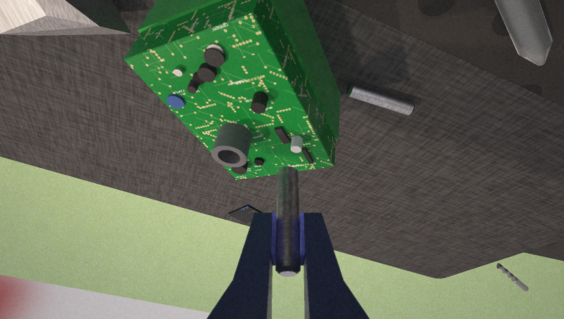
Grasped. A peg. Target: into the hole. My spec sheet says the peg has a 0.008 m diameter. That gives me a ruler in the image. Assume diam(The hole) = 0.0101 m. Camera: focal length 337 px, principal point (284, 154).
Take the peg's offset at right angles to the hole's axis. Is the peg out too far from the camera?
No
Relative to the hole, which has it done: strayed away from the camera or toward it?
toward
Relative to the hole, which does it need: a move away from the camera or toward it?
away
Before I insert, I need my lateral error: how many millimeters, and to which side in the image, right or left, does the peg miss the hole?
24.6 mm, right
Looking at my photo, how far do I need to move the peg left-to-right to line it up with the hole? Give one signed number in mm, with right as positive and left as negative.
-24.6 mm
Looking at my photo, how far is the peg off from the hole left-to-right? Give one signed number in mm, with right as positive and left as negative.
+24.6 mm
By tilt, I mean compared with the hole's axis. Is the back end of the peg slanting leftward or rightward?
It slants rightward.
